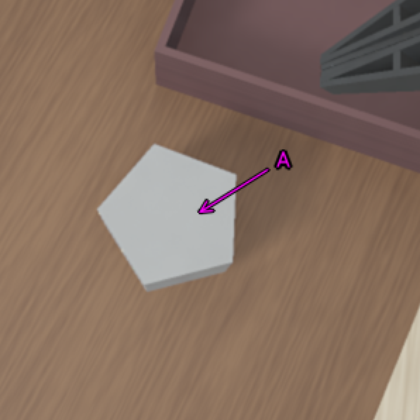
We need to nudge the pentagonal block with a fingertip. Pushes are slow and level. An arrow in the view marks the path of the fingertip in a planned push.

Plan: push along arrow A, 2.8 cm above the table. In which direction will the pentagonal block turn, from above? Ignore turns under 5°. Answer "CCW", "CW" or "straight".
straight
